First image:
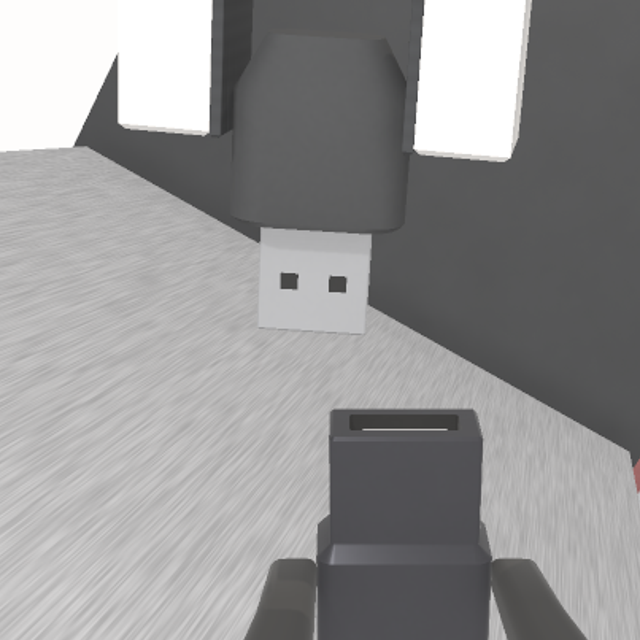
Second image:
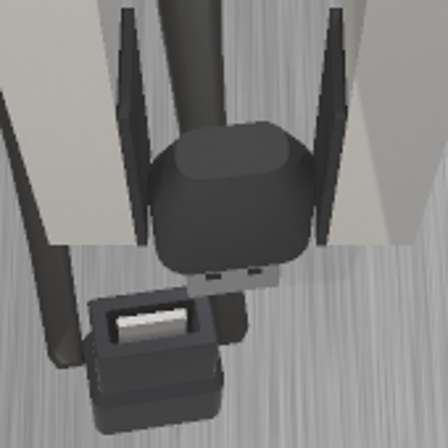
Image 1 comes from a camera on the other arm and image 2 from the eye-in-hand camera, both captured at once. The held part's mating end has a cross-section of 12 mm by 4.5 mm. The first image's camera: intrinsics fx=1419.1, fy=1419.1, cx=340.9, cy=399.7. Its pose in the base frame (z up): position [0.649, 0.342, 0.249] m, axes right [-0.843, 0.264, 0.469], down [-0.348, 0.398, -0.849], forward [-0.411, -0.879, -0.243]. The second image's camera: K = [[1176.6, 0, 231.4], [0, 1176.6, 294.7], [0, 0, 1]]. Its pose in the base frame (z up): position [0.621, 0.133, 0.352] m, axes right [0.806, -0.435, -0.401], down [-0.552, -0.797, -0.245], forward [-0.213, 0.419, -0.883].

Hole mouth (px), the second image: x=152, y=321
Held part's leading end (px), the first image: x=312, y=326
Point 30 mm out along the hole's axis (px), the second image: x=151, y=218
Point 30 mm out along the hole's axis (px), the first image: x=409, y=160

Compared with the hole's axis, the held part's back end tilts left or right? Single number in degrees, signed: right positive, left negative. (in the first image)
+3.2

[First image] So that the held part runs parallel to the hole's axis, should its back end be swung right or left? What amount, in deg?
Left, 3.2°
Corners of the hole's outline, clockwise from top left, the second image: x=105, y=311, x=194, y=298, x=200, y=331, x=110, y=345
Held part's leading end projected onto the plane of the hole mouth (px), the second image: x=227, y=312
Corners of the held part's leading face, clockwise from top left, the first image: x=260, y=317, x=366, y=324, x=365, y=336, x=256, y=329

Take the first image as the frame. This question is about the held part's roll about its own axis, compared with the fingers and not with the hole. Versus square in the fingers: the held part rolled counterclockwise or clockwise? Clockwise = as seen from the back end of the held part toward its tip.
Counterclockwise
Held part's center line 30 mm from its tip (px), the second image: x=231, y=159
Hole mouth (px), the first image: x=404, y=422
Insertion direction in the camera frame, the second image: [-0.06, 0.42, 0.91]

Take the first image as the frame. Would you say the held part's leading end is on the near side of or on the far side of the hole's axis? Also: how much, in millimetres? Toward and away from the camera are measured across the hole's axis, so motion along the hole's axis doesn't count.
Far side, 0.1 mm
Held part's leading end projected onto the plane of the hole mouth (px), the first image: x=312, y=421
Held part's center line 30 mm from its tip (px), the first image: x=326, y=51
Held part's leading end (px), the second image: x=231, y=277
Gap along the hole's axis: 11.3 mm
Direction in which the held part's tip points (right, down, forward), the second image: [0.00, 0.41, 0.91]

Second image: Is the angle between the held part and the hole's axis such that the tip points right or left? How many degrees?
Right, 3.1°
